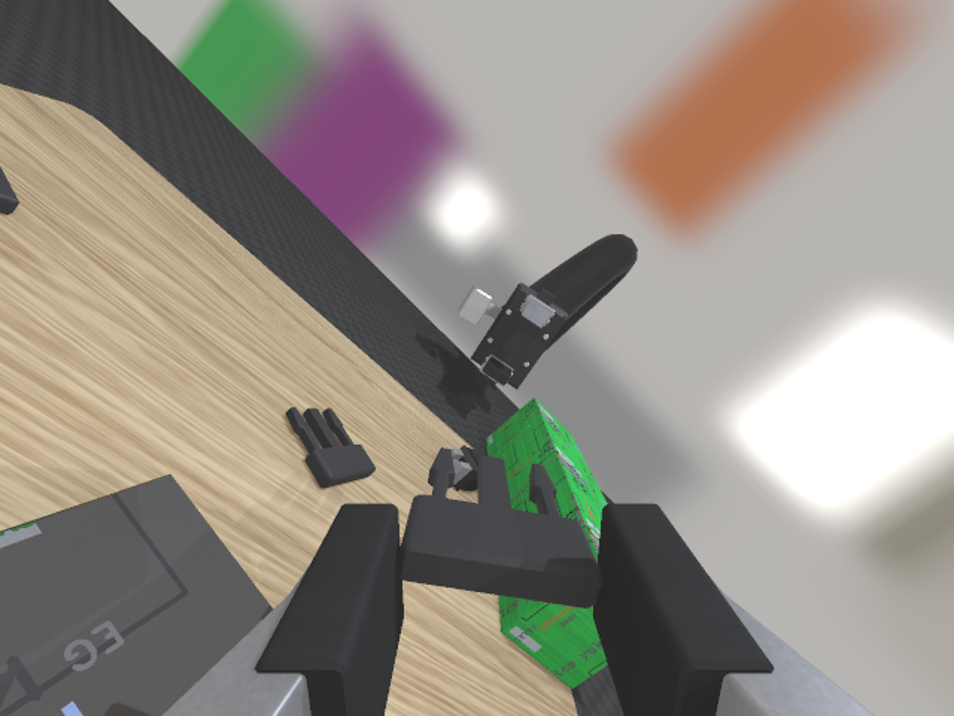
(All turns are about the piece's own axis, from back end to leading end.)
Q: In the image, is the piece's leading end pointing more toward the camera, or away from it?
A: Away
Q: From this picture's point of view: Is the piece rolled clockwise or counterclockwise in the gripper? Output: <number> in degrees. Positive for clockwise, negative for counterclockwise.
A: 11
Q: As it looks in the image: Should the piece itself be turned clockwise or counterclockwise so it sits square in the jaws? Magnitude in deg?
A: Counterclockwise, 11°
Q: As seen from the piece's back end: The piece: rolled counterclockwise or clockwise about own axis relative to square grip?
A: Clockwise
